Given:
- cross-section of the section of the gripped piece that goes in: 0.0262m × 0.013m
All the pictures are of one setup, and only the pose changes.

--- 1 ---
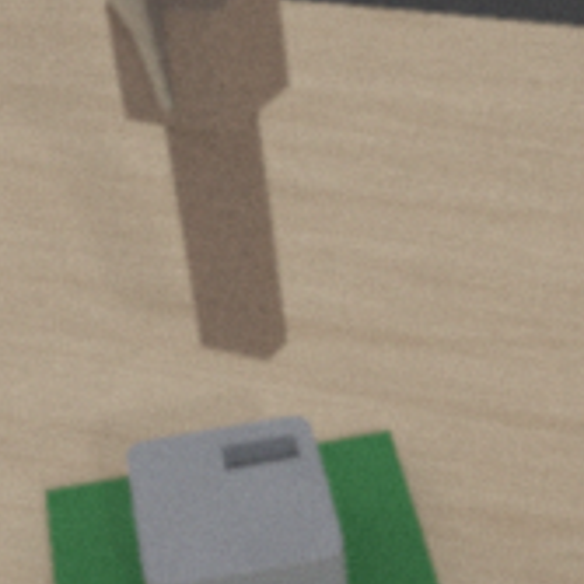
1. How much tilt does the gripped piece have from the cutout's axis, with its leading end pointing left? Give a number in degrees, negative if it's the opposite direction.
0
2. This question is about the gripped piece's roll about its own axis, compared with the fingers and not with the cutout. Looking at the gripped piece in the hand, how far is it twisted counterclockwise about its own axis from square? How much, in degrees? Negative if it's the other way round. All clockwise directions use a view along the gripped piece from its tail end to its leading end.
0
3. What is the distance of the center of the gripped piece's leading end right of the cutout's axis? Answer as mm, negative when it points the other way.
0.0
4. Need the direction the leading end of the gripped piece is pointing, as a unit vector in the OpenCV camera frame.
[0.06, 0.78, 0.63]

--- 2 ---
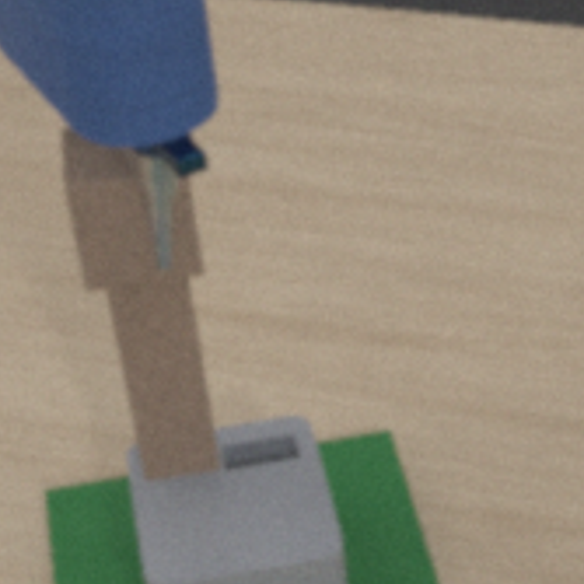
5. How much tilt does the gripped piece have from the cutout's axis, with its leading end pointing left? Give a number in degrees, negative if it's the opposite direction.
0
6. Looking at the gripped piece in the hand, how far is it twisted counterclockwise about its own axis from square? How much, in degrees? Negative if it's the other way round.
-21
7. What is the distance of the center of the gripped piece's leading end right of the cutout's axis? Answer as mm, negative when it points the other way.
-27.7
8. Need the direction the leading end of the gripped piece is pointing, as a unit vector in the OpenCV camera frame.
[0.05, 0.74, 0.67]

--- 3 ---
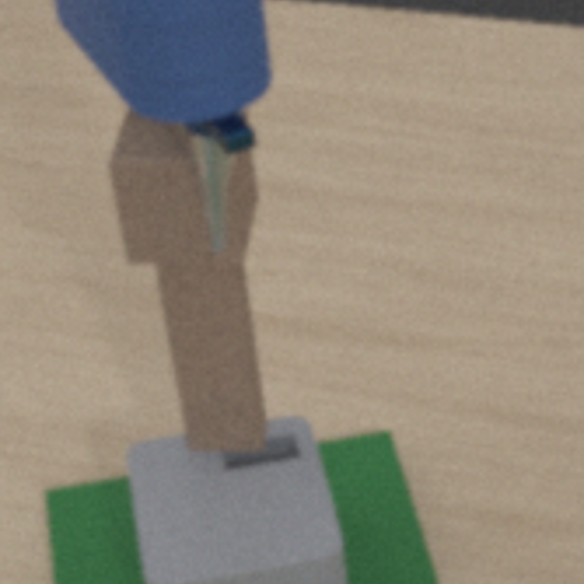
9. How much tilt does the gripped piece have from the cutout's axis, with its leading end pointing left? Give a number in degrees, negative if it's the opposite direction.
0
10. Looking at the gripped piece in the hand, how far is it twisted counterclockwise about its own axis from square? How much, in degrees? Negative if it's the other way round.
-31
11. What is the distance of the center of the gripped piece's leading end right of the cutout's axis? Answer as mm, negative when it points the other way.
-10.4
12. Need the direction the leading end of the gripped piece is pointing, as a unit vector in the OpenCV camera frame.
[0.04, 0.72, 0.69]

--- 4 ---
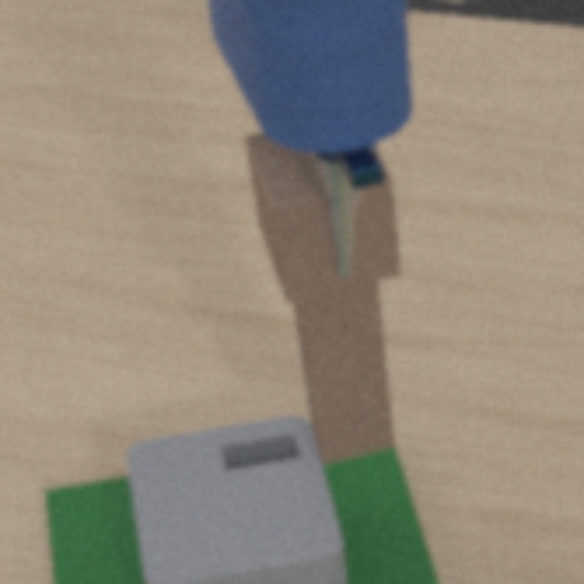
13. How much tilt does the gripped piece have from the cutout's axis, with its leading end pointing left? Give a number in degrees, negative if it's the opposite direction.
-1
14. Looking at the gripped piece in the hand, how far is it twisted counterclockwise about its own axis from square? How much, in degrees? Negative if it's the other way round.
-3
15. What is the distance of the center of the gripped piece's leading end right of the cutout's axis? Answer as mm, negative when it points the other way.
33.0
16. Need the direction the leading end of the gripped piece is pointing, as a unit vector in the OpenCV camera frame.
[0.05, 0.64, 0.77]

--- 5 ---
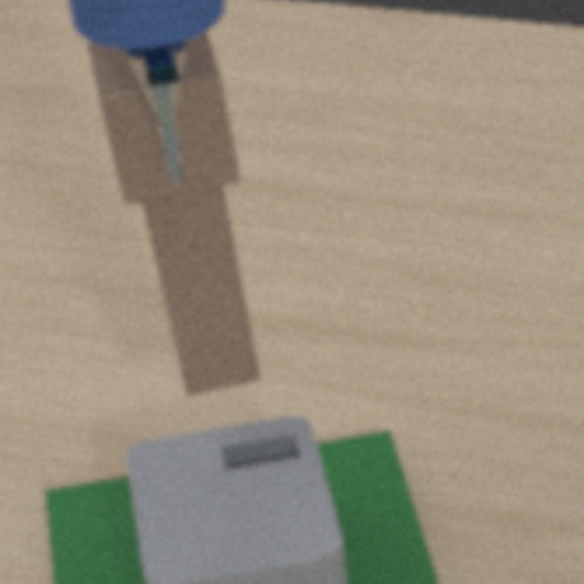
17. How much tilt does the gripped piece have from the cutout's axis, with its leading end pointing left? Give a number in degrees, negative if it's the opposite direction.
-2
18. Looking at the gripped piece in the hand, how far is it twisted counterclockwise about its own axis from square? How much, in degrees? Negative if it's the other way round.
1
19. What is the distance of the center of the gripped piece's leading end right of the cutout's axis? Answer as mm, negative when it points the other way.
-9.4
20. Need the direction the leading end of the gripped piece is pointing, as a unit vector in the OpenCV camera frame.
[0.08, 0.71, 0.70]

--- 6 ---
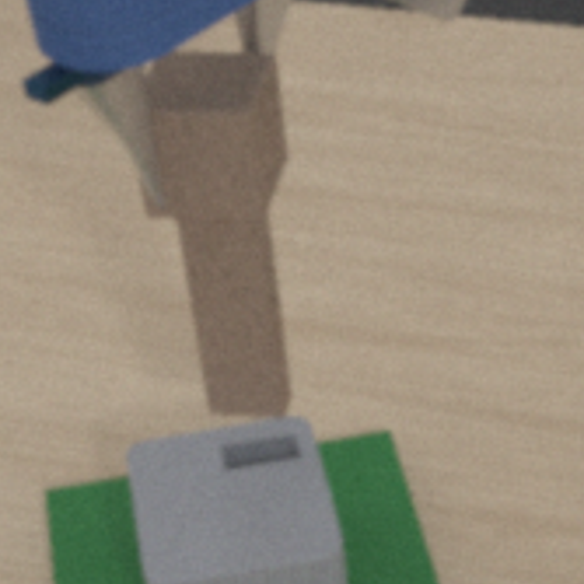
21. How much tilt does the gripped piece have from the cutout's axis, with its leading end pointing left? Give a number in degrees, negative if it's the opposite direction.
0
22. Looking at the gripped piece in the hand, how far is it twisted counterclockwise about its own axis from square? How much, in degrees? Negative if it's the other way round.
30
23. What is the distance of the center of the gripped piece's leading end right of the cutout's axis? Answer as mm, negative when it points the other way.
-0.8
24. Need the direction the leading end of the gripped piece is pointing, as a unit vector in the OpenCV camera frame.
[0.04, 0.72, 0.69]

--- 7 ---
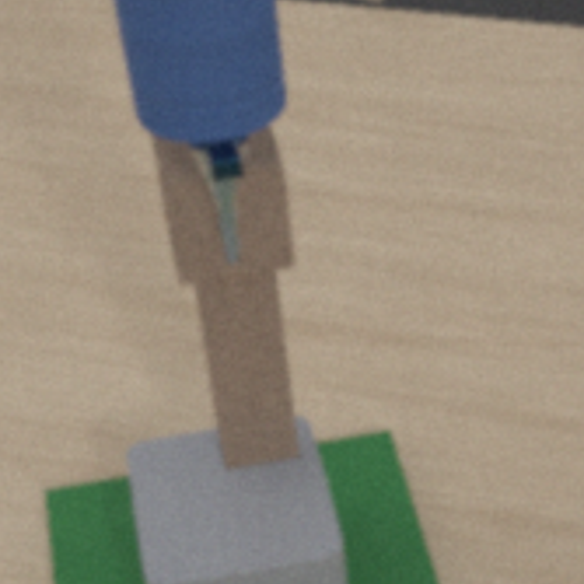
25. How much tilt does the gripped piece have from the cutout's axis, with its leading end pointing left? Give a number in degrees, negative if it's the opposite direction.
0
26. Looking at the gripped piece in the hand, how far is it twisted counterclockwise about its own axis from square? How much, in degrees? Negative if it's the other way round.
0
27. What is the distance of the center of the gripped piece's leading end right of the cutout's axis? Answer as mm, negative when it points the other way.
0.0
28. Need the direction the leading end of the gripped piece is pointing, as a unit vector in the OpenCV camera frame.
[0.04, 0.72, 0.69]

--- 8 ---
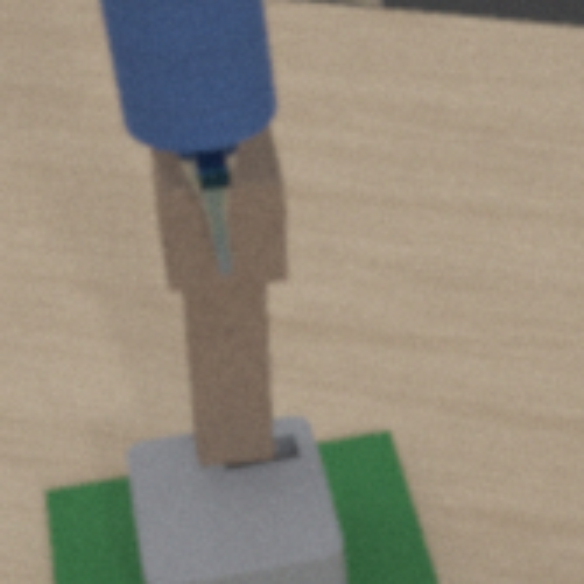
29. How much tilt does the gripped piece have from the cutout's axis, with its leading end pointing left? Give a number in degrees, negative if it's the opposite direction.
4
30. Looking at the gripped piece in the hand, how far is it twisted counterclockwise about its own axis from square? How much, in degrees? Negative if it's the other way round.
0
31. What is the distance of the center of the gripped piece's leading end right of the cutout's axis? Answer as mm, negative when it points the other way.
-8.8
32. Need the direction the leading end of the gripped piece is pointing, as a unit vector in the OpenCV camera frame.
[-0.04, 0.68, 0.74]
